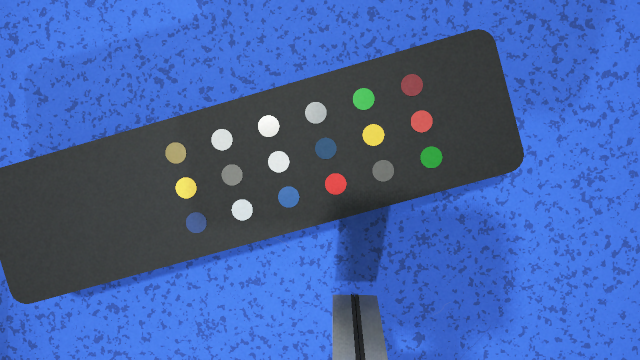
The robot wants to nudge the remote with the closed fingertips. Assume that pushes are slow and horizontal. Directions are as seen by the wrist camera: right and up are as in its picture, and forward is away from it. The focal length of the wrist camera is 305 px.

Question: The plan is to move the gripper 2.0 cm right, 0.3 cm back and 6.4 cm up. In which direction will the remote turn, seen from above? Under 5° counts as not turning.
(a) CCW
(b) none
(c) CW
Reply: a

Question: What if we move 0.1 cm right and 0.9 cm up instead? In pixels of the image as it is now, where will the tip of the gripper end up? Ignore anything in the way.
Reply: [357, 279]
